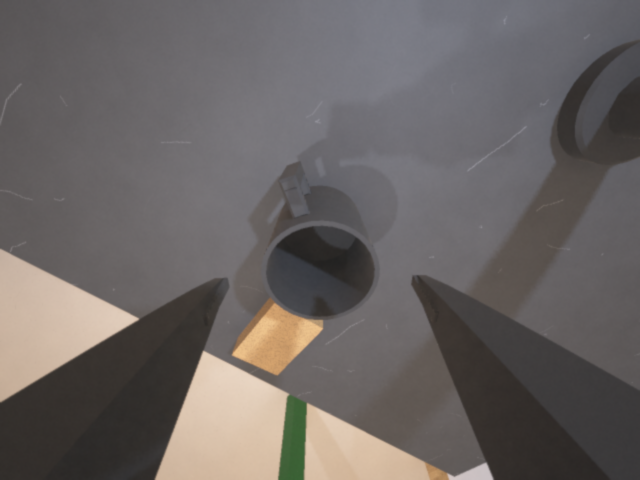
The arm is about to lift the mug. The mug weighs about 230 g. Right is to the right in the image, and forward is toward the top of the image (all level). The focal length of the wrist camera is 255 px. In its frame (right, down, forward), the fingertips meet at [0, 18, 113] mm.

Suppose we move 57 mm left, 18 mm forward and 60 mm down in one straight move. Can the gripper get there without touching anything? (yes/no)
yes

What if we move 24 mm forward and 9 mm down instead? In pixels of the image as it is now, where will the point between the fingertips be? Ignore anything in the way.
[320, 222]

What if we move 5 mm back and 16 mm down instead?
[320, 270]
